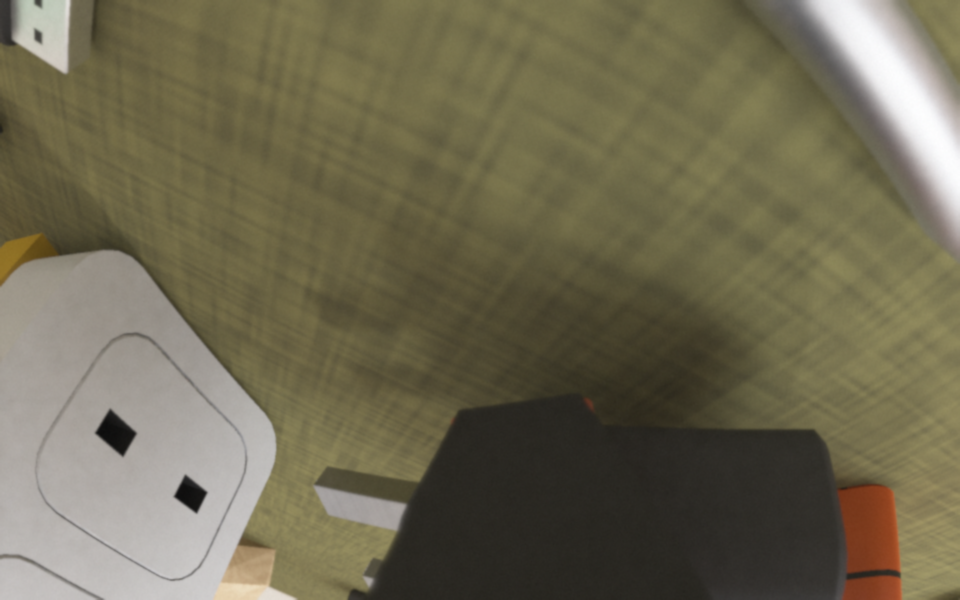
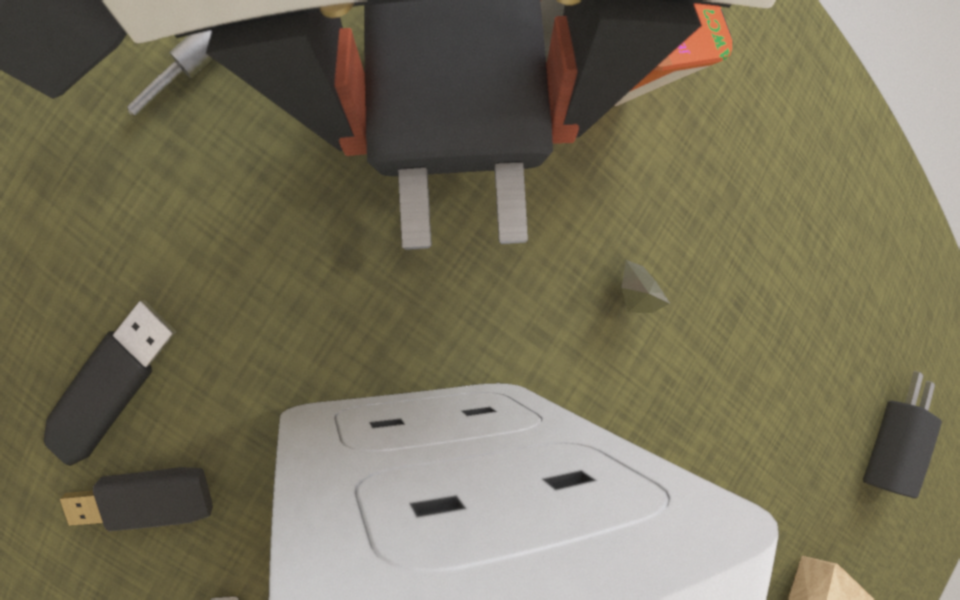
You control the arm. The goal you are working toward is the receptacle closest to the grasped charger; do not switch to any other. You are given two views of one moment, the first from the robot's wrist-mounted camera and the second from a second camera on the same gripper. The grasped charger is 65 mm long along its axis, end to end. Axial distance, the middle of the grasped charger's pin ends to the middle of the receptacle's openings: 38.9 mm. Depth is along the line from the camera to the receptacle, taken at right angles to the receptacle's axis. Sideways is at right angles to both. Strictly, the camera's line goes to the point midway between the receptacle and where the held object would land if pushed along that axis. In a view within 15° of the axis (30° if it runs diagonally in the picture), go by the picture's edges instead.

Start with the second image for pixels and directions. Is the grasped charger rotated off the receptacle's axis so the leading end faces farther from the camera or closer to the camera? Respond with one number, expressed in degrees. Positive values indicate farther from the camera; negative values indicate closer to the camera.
0.2
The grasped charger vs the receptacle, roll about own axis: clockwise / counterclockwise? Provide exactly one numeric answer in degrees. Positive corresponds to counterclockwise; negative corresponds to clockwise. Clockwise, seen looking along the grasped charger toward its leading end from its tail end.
-17.5
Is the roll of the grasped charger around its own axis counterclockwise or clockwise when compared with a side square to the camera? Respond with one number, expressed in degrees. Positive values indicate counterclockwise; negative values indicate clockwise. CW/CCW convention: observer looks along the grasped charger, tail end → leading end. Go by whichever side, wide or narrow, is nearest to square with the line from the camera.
0.0
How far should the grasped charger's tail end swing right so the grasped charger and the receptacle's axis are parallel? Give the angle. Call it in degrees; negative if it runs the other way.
0.6
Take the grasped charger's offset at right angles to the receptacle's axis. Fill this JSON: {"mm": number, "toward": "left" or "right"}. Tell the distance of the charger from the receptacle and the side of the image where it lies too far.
{"mm": 9, "toward": "right"}
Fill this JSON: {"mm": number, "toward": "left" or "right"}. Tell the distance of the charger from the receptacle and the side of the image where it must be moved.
{"mm": 9, "toward": "left"}
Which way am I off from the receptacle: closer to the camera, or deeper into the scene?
Deeper into the scene.
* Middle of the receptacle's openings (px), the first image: (155, 466)
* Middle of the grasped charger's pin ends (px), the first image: (349, 537)
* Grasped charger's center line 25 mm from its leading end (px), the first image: (501, 569)
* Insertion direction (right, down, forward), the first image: [-0.93, -0.01, 0.36]
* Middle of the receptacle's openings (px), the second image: (433, 417)
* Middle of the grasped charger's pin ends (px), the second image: (465, 245)
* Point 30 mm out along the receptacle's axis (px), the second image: (425, 287)
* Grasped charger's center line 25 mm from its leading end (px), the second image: (459, 138)
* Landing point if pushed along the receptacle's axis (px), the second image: (473, 410)
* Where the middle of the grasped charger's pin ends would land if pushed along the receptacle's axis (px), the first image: (190, 488)
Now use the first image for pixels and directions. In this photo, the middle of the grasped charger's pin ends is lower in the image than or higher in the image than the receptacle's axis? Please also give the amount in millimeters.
2 mm lower
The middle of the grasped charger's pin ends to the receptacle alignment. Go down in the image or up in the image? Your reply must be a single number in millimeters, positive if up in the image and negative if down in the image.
2
